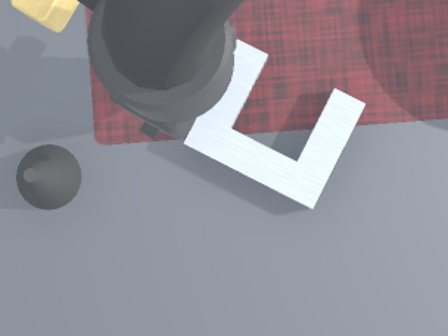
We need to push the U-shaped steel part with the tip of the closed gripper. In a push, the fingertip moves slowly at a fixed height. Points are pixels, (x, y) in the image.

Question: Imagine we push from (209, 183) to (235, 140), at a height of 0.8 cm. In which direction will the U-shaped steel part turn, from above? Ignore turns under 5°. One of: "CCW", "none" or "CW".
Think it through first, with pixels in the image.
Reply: In the image, it goes mostly up.
The center of mass is at (270, 133).
The push's line passes left of the center of mass.
Pushing up, left of the center of mass, turns it clockwise.
Answer: CW
